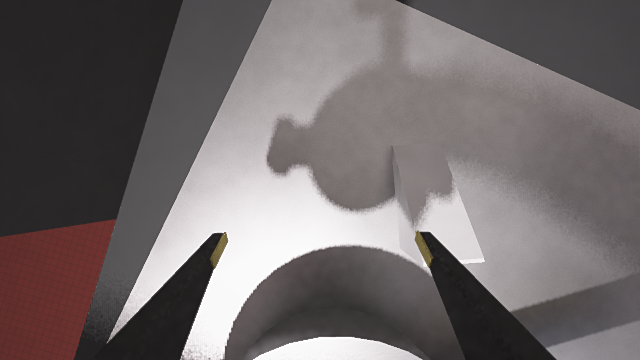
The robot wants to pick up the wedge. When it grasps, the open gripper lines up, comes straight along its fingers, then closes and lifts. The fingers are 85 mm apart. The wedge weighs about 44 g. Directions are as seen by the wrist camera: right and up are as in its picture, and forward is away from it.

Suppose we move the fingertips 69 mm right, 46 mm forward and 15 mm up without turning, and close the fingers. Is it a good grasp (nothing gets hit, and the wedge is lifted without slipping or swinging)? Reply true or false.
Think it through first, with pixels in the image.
Open fingertips: (361, 196) and (494, 195)
Their height above the table: 13 mm
Way in: clear.
The fingers overlap it by 20 mm from their tips.
Width at the pads: 32 mm
Once gripped, the pads press on it head-on.
Weight: about 44 g
Center of mass: (428, 211)
The pads can hold that.
Answer: true

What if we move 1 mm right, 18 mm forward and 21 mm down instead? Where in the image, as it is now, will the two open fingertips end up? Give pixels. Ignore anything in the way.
(242, 268) and (404, 267)

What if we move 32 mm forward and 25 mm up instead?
(248, 181) and (393, 180)
